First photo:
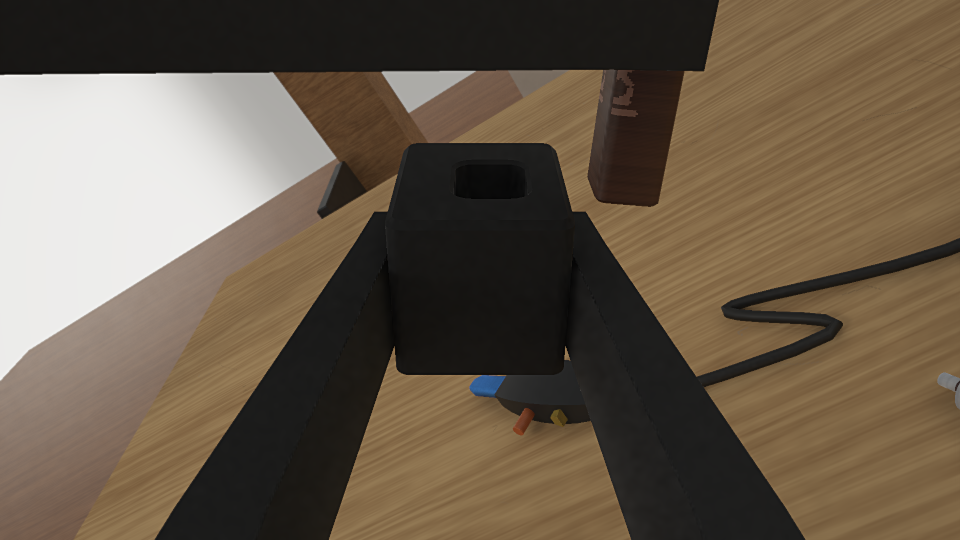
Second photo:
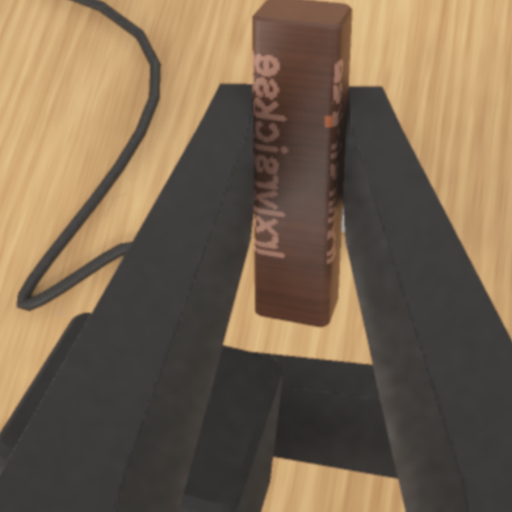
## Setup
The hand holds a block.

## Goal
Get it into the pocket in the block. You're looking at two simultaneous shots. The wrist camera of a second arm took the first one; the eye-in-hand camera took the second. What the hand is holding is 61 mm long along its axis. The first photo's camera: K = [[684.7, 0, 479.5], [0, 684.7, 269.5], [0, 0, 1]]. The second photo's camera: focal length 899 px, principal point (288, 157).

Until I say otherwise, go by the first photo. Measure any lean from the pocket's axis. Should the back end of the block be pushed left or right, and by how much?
Left, 4°
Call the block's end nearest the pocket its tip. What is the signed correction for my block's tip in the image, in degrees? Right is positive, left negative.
4°
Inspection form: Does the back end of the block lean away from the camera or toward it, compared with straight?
The back end leans 6° away from the camera.
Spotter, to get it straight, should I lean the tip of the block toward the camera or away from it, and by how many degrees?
Away from the camera, 6°
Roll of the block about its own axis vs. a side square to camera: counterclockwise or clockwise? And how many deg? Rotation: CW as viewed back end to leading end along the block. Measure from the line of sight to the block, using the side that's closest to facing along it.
12° counterclockwise
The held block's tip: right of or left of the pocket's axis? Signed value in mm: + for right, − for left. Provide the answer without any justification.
+25.1
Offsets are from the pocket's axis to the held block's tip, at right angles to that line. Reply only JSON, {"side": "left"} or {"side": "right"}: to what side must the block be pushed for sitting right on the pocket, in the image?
{"side": "left"}
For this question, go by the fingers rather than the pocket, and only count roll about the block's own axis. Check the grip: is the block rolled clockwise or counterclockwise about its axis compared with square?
Clockwise
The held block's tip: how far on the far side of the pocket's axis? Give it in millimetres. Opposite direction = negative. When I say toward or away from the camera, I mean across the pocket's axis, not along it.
-17.9
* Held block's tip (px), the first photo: (620, 191)
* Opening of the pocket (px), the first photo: (490, 178)
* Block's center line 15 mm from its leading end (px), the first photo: (635, 107)
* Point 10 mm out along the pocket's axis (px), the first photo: (490, 132)
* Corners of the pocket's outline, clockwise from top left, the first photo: (455, 161), (524, 161), (529, 197), (452, 197)
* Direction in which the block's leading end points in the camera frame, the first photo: [-0.08, 0.90, 0.43]
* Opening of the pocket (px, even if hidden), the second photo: (154, 390)
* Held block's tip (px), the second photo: (296, 306)
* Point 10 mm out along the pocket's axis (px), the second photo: (154, 351)
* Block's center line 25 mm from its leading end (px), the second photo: (299, 197)
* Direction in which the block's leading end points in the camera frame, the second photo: [-0.01, 0.87, 0.49]
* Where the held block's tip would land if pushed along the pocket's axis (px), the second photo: (294, 328)
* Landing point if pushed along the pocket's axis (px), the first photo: (617, 222)
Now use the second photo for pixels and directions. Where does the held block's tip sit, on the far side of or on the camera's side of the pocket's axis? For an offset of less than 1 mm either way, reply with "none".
Far side
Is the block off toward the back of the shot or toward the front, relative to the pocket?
Toward the back
